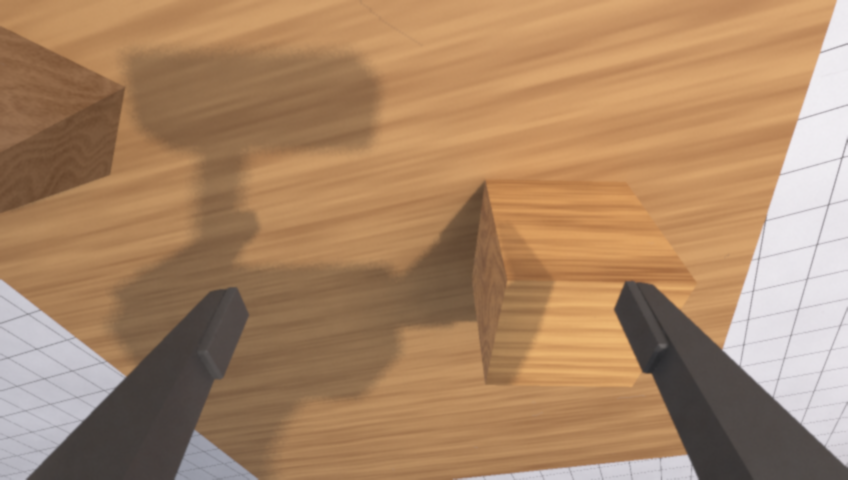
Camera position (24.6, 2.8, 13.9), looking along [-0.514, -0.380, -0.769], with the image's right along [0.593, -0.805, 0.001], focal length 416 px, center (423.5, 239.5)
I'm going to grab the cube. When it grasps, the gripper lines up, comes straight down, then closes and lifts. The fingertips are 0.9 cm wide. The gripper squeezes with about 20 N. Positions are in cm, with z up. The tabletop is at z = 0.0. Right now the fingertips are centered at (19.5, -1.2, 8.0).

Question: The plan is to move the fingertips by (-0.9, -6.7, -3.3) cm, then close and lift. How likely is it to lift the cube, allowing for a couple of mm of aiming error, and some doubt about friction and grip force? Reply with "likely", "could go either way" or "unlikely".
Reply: likely

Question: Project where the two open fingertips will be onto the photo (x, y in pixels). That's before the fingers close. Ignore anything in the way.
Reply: (454, 319) and (682, 316)

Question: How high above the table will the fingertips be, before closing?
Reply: 4.7 cm

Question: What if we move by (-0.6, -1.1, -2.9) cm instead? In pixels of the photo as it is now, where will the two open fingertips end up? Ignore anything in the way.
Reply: (307, 250) and (587, 245)

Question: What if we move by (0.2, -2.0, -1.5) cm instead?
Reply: (344, 283) and (654, 278)
